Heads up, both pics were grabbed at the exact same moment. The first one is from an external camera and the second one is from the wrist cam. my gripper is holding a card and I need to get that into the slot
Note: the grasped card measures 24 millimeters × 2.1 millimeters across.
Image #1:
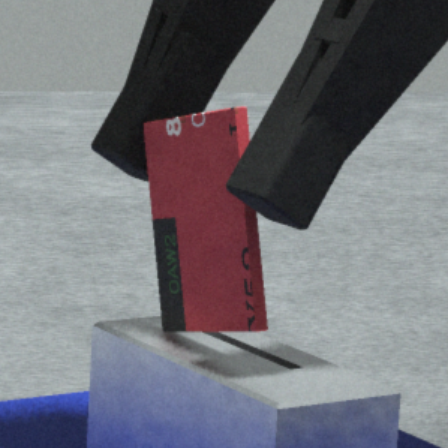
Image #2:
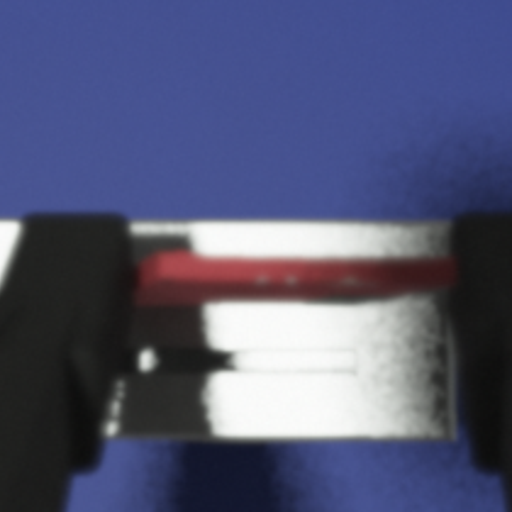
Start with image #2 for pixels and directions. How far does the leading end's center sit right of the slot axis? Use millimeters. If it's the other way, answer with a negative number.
0

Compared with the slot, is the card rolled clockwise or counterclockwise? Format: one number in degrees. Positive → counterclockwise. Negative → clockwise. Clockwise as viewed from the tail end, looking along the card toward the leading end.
0

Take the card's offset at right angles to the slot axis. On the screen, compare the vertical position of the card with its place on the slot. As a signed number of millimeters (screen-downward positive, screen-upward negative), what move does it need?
+6 mm

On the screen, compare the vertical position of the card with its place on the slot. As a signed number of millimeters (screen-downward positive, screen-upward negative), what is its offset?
-6 mm

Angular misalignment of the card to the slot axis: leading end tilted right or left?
left

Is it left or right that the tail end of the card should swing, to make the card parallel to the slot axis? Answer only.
left
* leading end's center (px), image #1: [213, 331]
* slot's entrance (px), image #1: [247, 347]
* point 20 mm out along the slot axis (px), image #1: [255, 215]
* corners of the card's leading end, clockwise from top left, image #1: [162, 332], [174, 330], [268, 330], [256, 332]
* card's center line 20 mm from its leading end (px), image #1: [200, 195]
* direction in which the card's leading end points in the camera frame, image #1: [0.09, 0.99, -0.05]
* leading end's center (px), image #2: [233, 294]
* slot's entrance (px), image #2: [232, 361]
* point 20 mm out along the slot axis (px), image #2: [220, 357]
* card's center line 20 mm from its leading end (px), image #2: [278, 279]
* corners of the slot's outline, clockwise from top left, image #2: [108, 347], [357, 348], [357, 374], [107, 373]
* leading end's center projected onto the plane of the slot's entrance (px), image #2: [235, 296]
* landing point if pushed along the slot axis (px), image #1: [212, 351]

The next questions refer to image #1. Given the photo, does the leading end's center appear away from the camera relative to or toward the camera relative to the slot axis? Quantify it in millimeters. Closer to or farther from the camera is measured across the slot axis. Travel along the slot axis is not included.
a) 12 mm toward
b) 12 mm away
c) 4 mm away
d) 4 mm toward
d

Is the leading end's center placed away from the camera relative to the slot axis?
no
